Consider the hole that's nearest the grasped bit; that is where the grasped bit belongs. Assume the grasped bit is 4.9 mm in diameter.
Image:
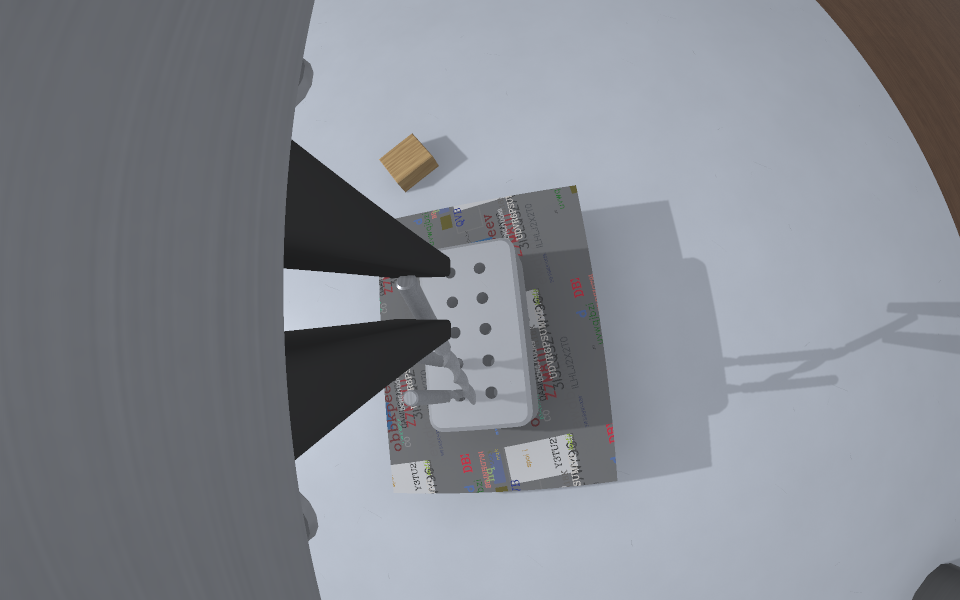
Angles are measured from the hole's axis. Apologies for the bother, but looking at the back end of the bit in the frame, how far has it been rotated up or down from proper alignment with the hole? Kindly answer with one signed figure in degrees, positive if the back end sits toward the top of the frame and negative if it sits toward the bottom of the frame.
+23°
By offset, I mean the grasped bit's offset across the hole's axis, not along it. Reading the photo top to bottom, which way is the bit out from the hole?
Toward the bottom
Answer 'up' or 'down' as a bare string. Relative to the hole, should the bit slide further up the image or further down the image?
up
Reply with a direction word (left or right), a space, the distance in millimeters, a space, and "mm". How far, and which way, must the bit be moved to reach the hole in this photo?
right 4 mm
